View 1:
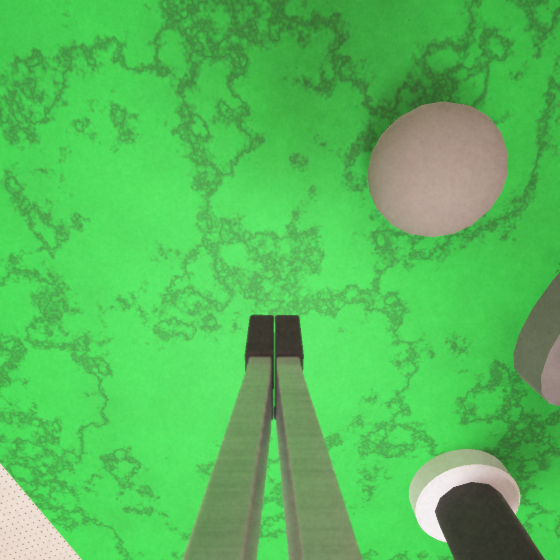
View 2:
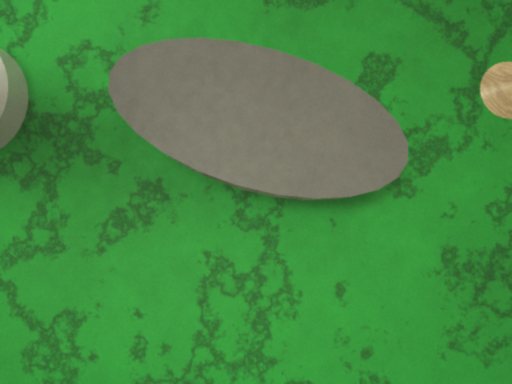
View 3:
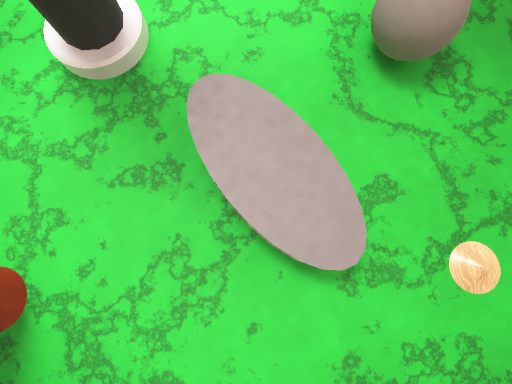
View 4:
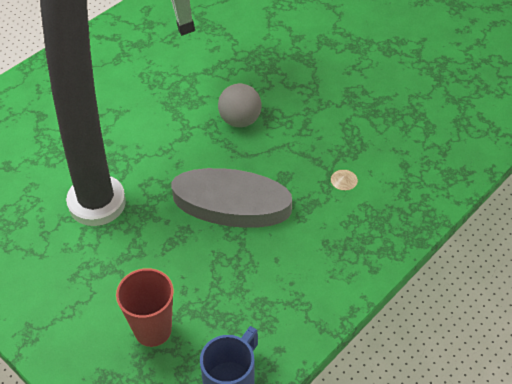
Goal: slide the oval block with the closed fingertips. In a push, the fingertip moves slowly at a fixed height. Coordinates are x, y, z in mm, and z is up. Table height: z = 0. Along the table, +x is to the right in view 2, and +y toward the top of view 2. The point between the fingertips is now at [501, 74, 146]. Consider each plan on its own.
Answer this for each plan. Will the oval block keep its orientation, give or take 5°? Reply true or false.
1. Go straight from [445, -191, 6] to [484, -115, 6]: false
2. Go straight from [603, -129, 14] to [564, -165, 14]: true
